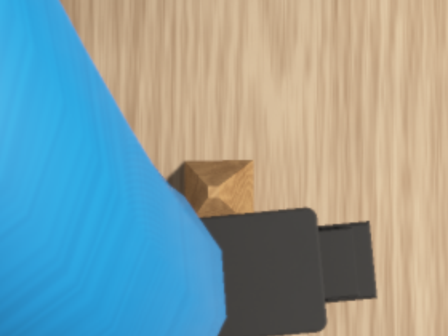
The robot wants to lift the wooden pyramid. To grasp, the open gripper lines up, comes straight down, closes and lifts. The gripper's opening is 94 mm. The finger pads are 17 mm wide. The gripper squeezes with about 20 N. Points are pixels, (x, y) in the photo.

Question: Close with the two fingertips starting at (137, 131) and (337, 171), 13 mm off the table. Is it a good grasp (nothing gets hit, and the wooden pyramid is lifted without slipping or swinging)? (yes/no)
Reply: no
